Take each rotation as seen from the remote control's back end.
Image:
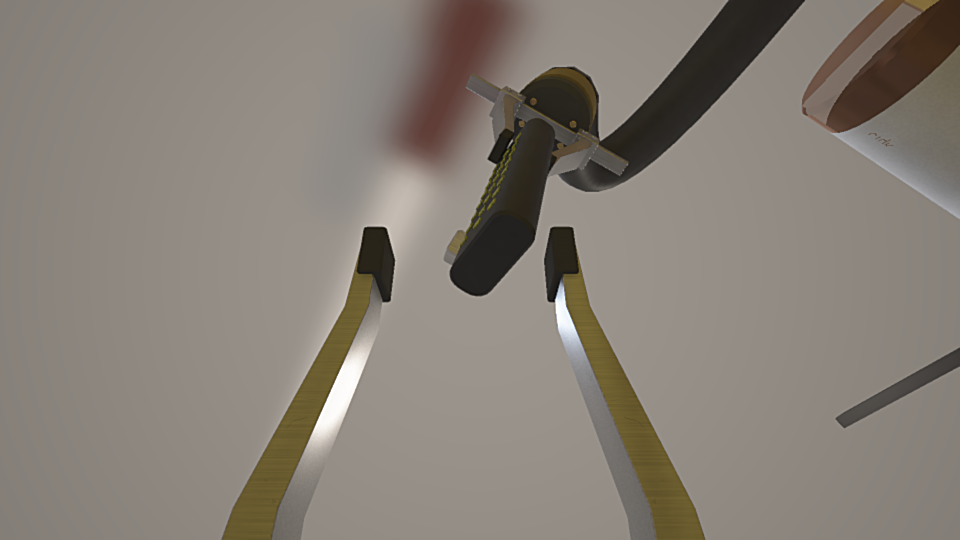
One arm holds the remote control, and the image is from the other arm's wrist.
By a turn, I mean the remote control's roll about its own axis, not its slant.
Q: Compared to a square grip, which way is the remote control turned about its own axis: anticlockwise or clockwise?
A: anticlockwise
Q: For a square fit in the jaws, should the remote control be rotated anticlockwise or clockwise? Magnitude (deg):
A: clockwise, 8°
